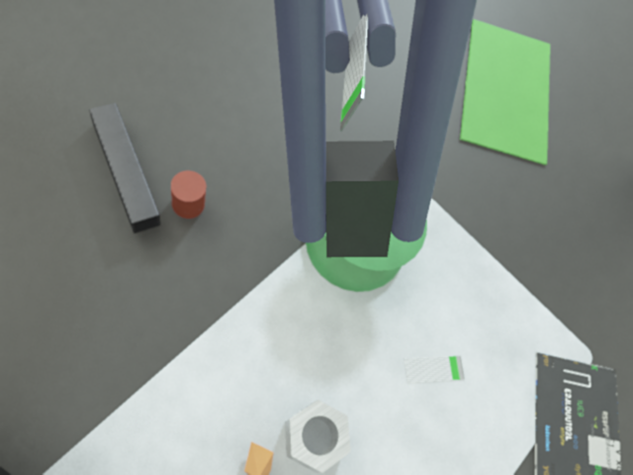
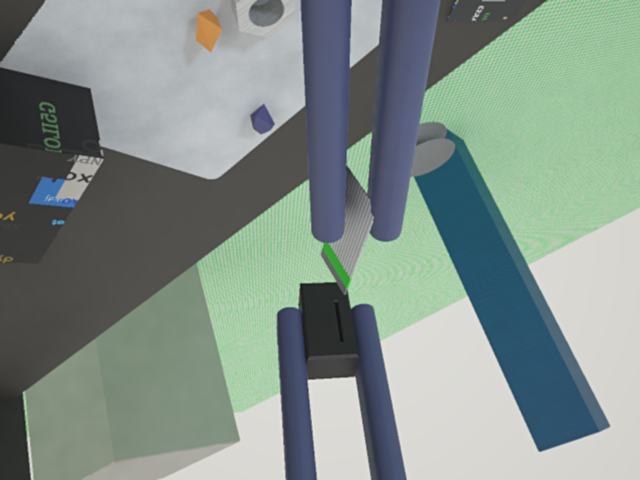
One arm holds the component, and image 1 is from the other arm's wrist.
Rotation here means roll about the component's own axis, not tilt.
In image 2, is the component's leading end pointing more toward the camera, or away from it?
Away
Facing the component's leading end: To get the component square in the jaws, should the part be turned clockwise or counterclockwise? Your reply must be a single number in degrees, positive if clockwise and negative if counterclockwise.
-26.8
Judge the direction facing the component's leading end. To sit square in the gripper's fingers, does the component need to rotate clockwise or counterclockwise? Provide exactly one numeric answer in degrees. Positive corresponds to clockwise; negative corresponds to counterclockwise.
-26.8
